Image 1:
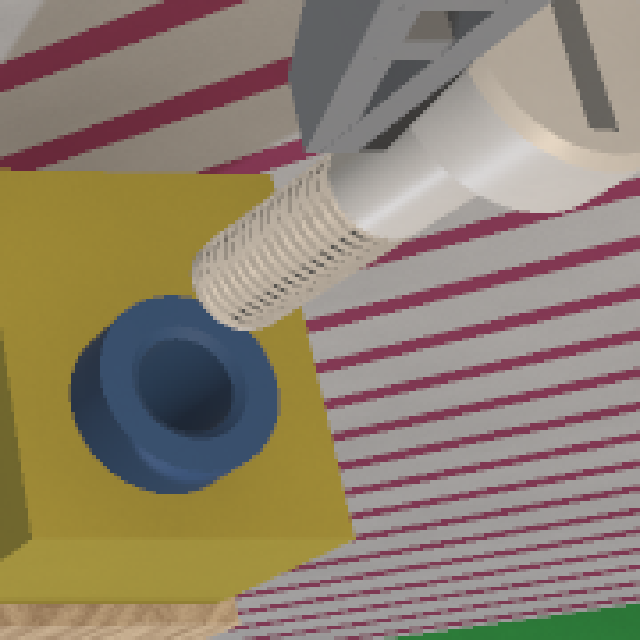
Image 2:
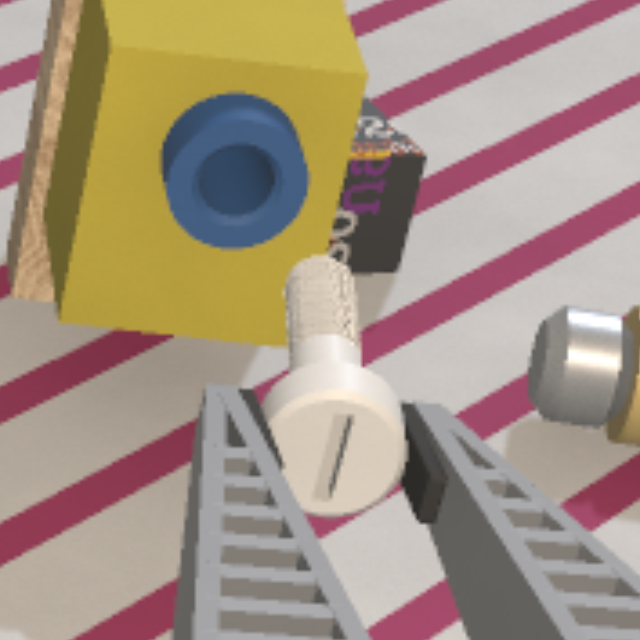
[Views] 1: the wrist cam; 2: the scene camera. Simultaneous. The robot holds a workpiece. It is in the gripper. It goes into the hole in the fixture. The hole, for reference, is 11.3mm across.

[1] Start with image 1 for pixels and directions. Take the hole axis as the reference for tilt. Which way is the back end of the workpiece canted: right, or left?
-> It's canted right.

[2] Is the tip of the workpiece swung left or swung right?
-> It's swung left.

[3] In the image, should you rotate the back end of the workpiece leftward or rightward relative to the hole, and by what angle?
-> Leftward, 6°

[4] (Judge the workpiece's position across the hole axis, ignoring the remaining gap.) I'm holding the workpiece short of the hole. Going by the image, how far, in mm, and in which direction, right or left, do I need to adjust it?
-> 8.3 mm, right

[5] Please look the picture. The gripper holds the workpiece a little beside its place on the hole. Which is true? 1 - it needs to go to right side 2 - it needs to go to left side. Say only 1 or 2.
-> 1

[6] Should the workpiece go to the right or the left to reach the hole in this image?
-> The right
